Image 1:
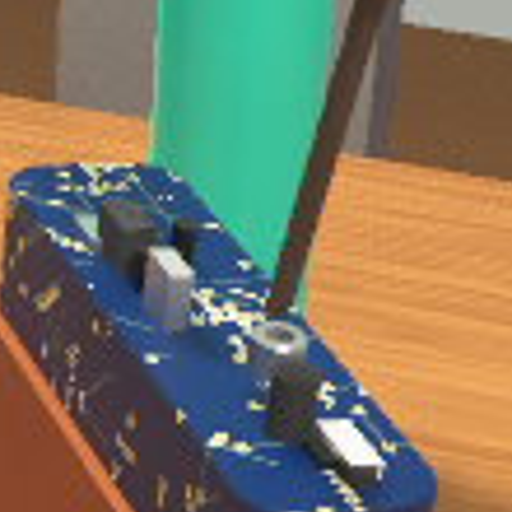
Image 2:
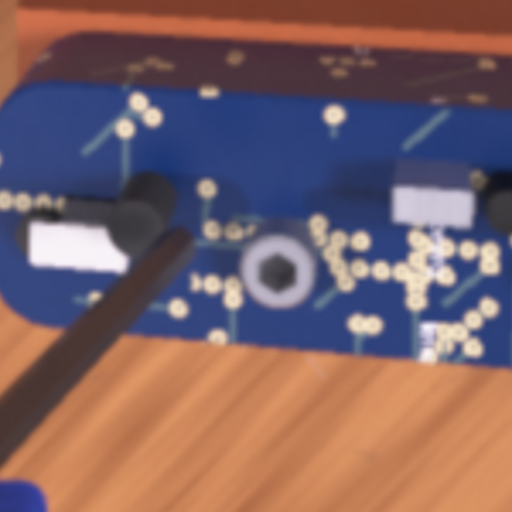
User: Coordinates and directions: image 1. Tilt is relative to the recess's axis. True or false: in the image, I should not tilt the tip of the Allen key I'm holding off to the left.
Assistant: True
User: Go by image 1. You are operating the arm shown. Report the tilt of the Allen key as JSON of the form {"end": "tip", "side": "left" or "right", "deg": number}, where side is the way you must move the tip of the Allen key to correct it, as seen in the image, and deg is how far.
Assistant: {"end": "tip", "side": "right", "deg": 5}
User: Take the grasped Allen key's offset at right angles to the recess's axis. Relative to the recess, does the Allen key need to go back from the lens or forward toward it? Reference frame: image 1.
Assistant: Back from the lens, 10.7 mm.
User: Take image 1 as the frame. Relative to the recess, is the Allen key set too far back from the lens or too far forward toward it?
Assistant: Too far forward toward the lens, 10.7 mm.
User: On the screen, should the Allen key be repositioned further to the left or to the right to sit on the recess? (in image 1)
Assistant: It should be repositioned further to the right.
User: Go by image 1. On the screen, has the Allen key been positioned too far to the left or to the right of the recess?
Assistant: It has been positioned too far to the left.
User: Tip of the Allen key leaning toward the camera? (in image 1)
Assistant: No
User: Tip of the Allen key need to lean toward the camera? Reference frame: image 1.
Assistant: Yes
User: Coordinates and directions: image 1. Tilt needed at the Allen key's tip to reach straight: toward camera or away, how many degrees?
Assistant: Toward, 11°
